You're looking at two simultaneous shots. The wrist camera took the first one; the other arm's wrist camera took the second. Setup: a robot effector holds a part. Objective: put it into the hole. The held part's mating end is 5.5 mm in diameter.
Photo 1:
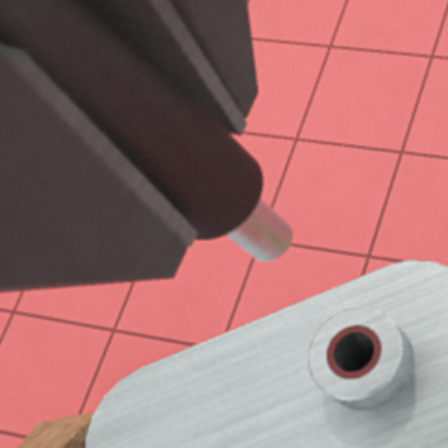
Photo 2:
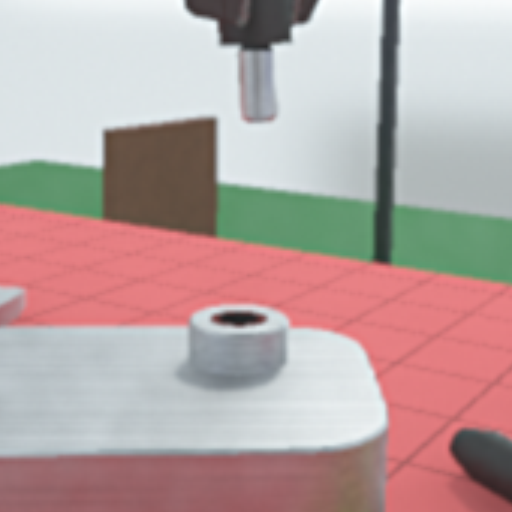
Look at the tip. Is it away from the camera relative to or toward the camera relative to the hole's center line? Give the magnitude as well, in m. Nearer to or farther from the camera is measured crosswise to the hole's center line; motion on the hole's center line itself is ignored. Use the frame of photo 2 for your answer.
away, 0.0026 m

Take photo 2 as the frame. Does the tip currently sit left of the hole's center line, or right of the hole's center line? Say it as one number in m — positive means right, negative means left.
0.0025

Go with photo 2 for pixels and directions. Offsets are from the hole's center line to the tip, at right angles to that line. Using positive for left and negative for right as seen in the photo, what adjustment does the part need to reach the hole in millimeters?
+2.5 mm

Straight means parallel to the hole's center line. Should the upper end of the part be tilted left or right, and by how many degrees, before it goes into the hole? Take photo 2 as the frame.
Right, 4 degrees
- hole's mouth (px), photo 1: (353, 352)
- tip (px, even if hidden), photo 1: (274, 243)
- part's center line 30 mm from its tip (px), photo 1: (69, 70)
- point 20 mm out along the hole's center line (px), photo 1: (292, 299)
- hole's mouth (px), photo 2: (238, 318)
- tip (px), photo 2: (259, 122)
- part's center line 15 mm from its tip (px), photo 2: (254, 17)
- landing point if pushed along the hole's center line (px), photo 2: (256, 313)
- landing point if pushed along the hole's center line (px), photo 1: (365, 330)

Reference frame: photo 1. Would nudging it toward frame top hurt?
Yes

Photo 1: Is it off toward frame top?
Yes

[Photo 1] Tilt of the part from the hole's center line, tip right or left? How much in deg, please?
right, 5°

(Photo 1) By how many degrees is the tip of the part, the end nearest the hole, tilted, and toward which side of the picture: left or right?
5° to the right
